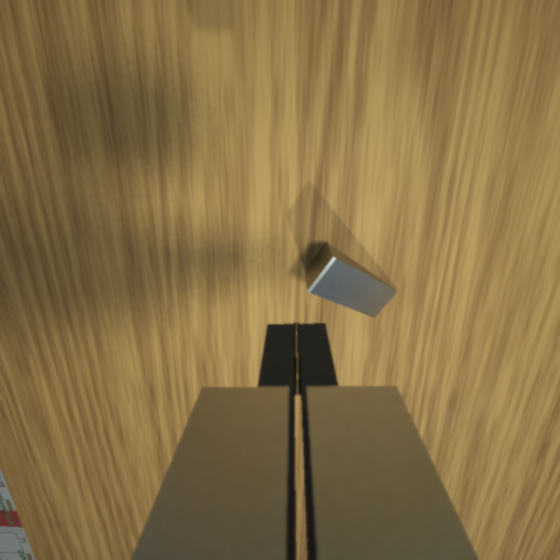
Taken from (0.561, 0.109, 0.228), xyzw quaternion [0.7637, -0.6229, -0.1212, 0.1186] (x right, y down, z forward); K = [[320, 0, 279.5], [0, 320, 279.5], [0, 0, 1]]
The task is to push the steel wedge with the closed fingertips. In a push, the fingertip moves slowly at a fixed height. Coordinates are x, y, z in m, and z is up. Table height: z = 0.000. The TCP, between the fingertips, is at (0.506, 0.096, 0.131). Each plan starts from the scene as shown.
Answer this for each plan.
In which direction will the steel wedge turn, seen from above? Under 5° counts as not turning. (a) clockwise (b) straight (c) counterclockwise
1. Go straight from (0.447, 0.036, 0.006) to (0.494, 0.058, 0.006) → c
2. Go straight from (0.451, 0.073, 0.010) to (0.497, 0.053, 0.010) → c
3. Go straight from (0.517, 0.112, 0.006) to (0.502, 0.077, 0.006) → b
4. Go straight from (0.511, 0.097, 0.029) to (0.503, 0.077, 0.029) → b
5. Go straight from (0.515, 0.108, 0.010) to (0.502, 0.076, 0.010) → b
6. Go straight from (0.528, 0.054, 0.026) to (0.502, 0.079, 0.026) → c
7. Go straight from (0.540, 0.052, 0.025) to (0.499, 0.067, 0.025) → c
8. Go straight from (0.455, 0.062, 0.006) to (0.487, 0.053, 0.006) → c
